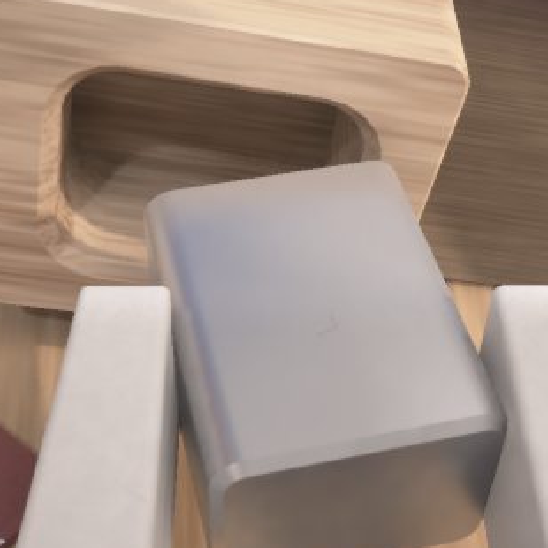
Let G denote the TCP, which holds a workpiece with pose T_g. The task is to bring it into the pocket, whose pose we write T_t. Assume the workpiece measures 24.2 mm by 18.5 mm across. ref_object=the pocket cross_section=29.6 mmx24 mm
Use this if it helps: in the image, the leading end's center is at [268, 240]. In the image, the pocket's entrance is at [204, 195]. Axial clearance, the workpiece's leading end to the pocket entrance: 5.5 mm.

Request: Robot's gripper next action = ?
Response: Tilt the workpiece's back end 13° left and 2° to the near side, pivoting on its leading end. Turn it 10° clockwise, as seen from its back end. Shift the workpiece 6.5 mm left. Then slide it straight in.
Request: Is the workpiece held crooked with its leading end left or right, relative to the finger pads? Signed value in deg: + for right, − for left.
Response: -13
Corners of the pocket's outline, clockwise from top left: [62, 72], [377, 120], [322, 296], [49, 261]
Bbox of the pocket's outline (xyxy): [49, 72, 377, 296]
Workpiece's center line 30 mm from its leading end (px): [354, 494]
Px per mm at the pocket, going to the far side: 7.7
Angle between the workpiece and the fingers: 13°
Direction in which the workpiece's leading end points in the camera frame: [-0.24, -0.75, 0.62]
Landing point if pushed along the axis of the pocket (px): [268, 203]
